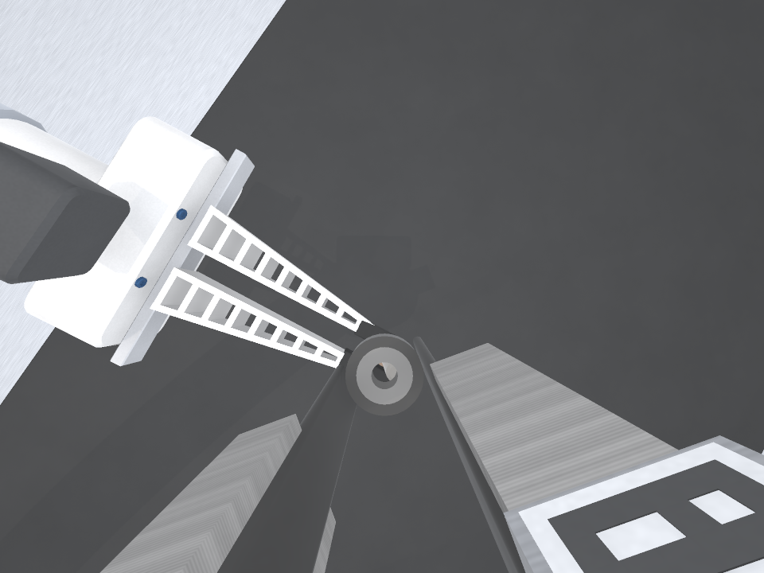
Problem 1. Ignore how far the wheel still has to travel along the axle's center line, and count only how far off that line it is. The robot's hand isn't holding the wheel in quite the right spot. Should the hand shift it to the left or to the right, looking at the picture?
It should shift it to the right.
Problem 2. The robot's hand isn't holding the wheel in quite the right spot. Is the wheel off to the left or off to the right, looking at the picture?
It's off to the left.
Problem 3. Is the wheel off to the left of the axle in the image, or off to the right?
It's off to the left.
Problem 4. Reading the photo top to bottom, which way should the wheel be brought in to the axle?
Toward the bottom
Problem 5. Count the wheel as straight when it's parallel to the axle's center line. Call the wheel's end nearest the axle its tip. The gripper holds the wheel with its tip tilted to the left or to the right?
The tip is tilted to the right.
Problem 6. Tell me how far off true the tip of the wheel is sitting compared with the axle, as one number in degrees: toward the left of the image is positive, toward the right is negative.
-4°
